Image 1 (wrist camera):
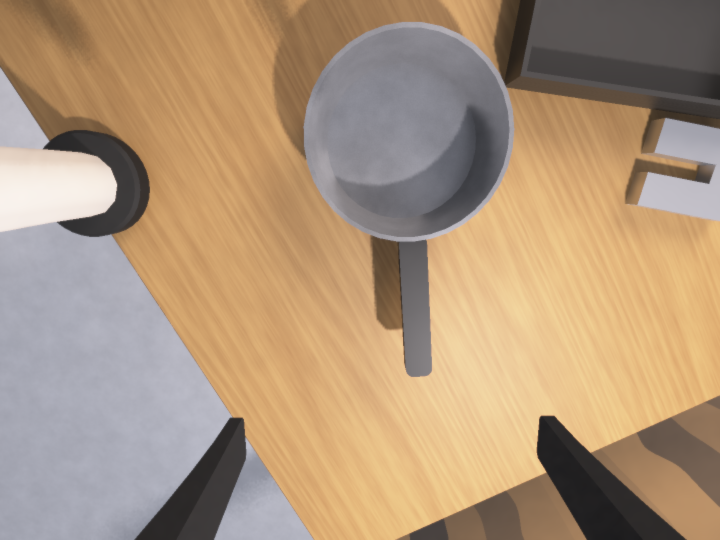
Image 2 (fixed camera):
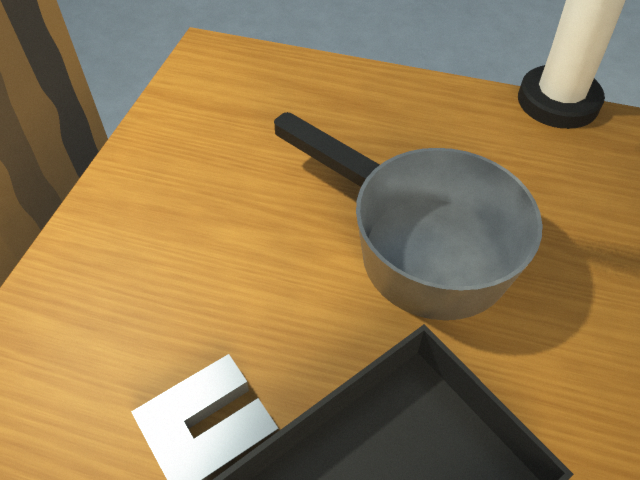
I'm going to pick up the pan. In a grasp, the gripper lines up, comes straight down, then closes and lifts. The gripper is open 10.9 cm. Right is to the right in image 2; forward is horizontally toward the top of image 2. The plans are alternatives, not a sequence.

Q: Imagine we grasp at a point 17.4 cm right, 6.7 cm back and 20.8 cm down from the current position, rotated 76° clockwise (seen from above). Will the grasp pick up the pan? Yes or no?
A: No

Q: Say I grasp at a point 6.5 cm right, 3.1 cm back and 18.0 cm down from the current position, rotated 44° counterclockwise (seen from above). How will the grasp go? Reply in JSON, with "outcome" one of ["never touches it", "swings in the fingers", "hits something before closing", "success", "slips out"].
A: {"outcome": "never touches it"}
